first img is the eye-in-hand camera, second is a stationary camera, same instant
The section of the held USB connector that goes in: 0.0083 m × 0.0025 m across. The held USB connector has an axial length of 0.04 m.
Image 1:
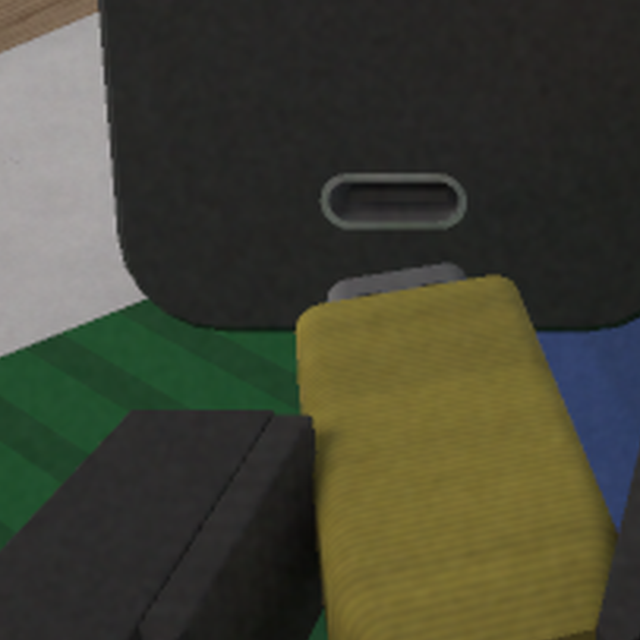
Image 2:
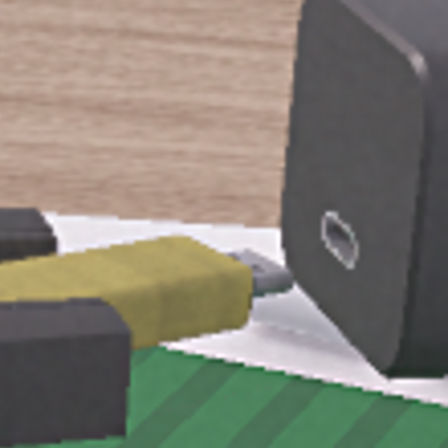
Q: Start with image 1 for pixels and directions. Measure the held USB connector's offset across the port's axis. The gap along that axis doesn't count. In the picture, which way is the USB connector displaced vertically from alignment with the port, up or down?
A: Down
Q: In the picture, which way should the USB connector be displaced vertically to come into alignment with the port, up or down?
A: Up
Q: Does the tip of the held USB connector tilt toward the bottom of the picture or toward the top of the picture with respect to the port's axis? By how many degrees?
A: 1° down
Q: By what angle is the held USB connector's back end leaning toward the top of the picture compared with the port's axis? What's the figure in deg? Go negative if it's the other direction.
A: 1
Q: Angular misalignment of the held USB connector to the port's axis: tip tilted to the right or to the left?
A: Left
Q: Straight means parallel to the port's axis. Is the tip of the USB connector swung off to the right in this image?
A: No.
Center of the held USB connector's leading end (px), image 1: [396, 288]
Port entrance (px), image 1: [393, 201]
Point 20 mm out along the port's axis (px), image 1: [291, 351]
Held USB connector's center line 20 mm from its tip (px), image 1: [439, 453]
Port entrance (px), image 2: [339, 239]
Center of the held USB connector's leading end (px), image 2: [269, 269]
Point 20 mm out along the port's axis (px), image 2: [150, 243]
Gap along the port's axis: 8 mm
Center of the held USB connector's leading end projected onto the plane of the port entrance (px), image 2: [345, 267]
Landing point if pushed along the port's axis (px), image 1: [430, 232]
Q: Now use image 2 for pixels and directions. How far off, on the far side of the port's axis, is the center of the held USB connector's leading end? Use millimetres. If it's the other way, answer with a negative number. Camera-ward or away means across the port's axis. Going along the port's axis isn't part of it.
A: -1
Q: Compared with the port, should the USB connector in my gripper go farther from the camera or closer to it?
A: It should go farther from the camera.
